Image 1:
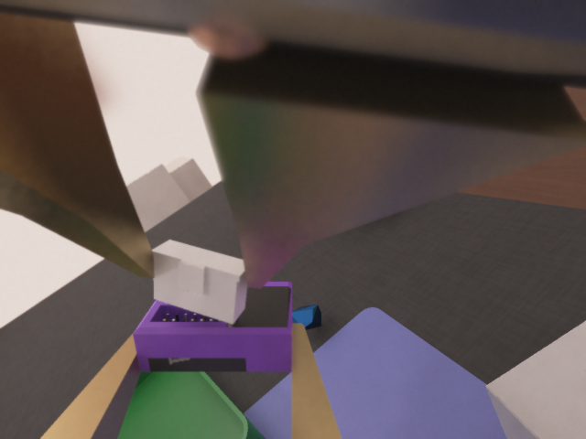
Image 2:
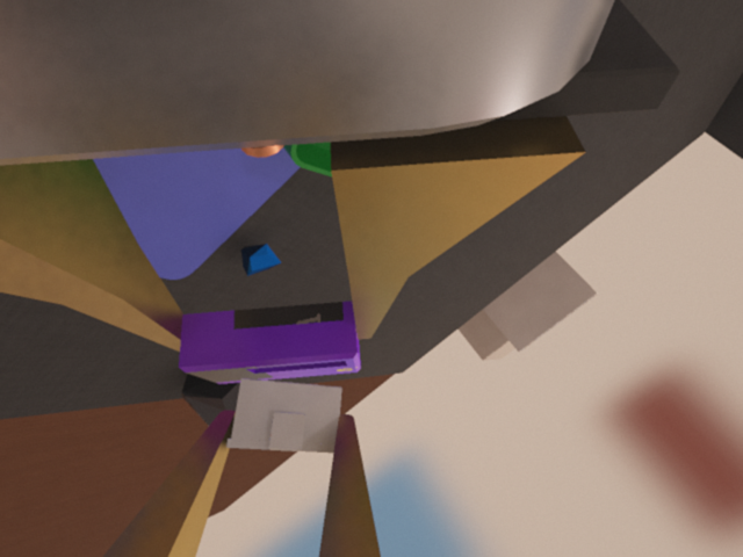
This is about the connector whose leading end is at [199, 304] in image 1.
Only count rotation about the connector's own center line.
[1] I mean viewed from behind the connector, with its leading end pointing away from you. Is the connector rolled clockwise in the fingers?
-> Yes

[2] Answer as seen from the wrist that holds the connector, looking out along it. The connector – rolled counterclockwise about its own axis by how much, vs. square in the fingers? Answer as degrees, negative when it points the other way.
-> -17

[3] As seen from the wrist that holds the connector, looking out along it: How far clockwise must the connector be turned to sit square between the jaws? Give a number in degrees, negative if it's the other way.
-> -17

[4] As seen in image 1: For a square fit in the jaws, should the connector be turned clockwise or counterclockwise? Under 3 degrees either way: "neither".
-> Counterclockwise
